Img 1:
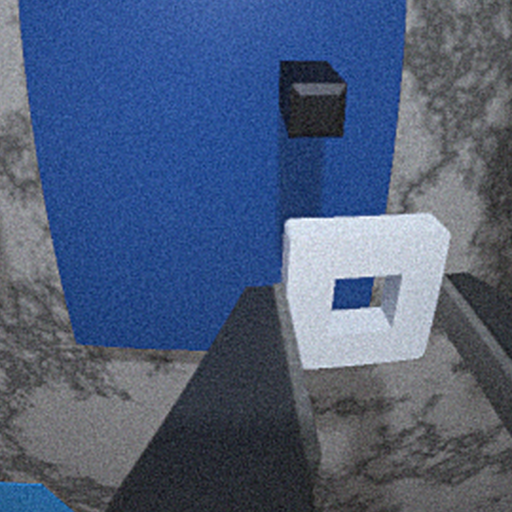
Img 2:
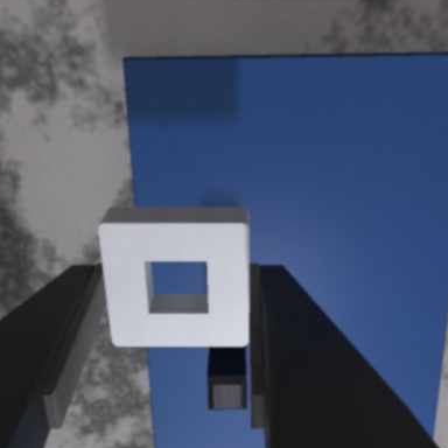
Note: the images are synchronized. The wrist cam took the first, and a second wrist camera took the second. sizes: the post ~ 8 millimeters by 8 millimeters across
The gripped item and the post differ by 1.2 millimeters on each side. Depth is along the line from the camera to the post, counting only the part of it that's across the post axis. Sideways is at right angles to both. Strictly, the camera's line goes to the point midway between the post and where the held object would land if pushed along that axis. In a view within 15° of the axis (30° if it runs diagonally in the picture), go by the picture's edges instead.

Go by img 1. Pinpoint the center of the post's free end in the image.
(319, 114)
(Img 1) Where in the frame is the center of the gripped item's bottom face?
(354, 283)
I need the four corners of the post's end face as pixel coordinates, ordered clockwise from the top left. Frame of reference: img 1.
(300, 95), (339, 95), (337, 132), (299, 132)
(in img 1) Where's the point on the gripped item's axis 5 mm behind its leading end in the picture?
(362, 299)
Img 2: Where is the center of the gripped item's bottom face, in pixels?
(180, 268)
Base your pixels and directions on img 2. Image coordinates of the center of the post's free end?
(227, 396)
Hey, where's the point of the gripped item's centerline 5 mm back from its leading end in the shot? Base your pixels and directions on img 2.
(178, 283)
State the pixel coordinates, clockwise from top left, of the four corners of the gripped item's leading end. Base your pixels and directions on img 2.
(105, 206), (248, 206), (248, 325), (119, 325)
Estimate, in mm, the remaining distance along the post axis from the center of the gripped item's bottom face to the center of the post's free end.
1.7 mm
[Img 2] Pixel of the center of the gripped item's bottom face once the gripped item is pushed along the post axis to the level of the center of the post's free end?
(181, 265)
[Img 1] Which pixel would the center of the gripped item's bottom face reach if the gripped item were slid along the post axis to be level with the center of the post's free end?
(352, 277)
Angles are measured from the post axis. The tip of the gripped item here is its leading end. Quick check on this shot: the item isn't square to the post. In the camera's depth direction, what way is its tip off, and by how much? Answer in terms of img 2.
Toward the camera, 7°
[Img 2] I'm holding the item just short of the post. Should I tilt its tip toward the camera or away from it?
Away from the camera.
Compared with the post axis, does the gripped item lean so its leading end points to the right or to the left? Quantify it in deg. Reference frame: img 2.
0 deg
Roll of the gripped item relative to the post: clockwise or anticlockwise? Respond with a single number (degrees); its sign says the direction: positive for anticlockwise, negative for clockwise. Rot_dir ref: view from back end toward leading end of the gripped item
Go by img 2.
-1
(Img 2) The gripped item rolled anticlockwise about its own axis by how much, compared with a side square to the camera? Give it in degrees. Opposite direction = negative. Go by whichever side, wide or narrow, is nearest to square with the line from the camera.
12
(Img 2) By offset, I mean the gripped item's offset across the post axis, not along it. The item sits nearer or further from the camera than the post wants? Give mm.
Nearer, 27.3 mm.
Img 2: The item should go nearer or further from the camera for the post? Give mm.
Further, 27.3 mm.
